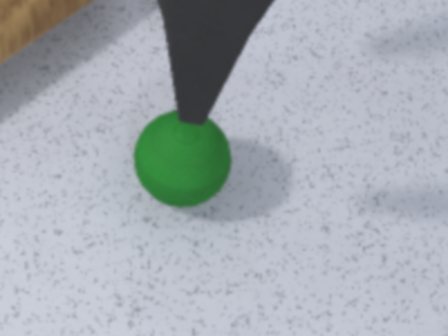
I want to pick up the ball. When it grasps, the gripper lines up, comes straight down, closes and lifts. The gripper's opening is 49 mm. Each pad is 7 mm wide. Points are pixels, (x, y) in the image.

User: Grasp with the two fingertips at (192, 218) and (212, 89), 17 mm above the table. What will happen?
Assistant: It's held firmly, and lifts cleanly.
